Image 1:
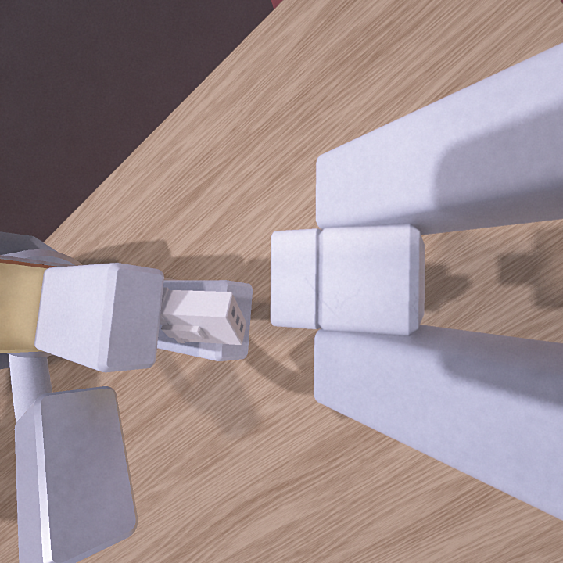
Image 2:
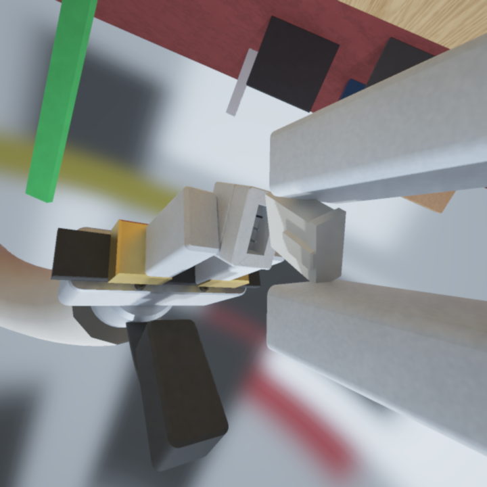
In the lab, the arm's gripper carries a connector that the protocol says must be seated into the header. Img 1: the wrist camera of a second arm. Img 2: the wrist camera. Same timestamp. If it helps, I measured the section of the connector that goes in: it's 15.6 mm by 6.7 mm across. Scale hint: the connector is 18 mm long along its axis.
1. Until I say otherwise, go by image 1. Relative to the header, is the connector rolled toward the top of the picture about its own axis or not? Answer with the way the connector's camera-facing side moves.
yes
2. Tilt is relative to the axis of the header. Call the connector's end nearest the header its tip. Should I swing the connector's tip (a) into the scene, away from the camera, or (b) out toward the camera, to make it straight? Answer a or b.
b
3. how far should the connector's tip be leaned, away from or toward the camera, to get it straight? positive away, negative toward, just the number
-15°
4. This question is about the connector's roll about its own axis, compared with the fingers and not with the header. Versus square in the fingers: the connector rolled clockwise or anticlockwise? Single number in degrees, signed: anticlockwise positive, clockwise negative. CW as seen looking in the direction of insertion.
+27
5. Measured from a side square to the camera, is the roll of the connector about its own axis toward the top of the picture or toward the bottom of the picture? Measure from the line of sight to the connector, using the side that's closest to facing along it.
up
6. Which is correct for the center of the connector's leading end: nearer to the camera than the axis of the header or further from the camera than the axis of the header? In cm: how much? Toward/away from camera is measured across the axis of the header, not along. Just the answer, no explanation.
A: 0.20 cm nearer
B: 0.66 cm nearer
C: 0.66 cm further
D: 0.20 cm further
C
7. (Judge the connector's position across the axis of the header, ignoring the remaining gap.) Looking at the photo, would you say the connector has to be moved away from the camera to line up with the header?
No
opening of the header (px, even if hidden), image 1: [297, 278]
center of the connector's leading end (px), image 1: [237, 320]
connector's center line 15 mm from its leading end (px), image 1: [181, 317]
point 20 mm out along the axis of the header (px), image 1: [219, 278]
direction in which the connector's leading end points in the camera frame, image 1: [0.98, 0.03, -0.18]
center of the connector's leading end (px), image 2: [278, 216]
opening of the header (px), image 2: [261, 230]
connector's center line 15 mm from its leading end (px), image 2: [318, 245]
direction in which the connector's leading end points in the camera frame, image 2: [-0.47, -0.48, 0.74]
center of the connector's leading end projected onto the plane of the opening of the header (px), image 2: [239, 206]
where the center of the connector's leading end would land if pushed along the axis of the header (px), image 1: [307, 325]
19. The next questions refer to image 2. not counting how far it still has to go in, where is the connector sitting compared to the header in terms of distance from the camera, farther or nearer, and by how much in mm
nearer, 10.8 mm
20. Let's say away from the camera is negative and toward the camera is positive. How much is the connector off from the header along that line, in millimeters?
+10.8 mm
